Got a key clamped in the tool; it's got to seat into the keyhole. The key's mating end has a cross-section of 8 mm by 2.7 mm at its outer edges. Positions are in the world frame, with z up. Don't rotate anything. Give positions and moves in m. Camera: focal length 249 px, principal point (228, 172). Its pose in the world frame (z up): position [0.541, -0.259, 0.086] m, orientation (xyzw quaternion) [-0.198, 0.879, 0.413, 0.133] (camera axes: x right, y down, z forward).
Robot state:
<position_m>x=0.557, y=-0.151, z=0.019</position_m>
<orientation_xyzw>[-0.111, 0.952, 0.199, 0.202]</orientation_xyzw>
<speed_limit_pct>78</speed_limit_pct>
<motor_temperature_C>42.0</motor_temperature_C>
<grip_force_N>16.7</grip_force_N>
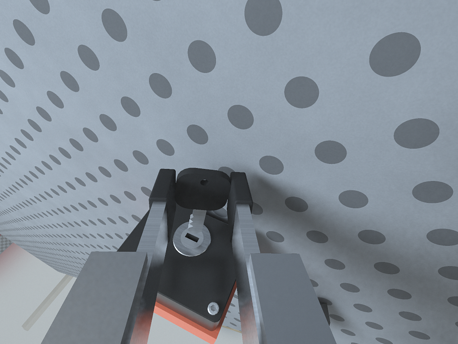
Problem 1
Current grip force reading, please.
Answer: 16.7 N
